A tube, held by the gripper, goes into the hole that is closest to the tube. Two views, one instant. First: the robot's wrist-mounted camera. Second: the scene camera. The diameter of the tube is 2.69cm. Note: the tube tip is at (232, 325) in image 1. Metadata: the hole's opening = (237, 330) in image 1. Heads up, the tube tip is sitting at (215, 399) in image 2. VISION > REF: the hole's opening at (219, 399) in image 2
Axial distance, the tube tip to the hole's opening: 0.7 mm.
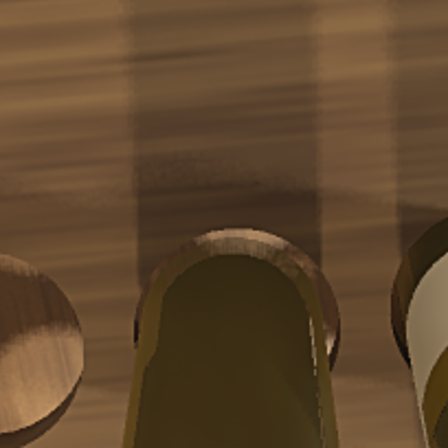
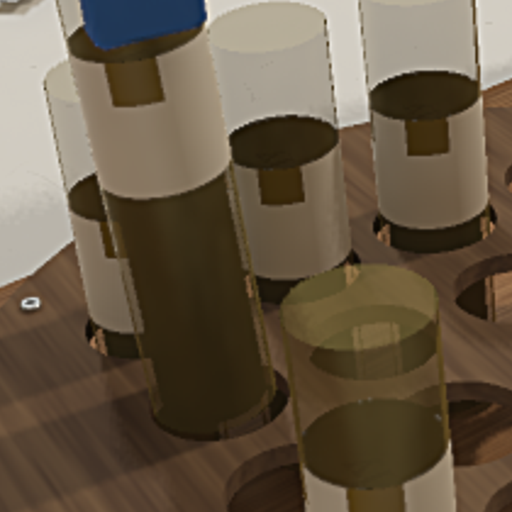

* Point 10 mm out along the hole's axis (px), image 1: (235, 369)
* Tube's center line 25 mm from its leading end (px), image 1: (231, 424)
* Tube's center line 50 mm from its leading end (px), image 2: (171, 197)
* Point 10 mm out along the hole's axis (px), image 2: (213, 361)
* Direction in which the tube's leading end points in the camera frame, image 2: [0.13, 0.83, 0.54]
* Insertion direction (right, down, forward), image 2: [0.08, 0.83, 0.55]
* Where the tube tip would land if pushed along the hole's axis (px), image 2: (215, 402)
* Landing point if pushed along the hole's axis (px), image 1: (232, 323)

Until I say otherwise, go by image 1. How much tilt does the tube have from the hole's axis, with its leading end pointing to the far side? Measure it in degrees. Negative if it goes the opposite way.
+2

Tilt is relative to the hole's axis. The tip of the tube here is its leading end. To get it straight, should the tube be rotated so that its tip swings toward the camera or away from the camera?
Toward the camera

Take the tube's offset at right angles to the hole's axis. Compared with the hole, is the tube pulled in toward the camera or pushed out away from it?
Pulled in

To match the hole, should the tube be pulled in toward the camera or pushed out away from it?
Pushed out

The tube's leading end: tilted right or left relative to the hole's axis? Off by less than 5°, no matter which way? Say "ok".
ok

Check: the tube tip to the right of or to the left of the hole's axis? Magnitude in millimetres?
Left, 0.8 mm

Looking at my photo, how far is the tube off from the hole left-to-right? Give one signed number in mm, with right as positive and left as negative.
-0.8 mm

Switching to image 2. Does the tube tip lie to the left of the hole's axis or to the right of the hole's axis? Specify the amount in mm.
Left, 0.9 mm
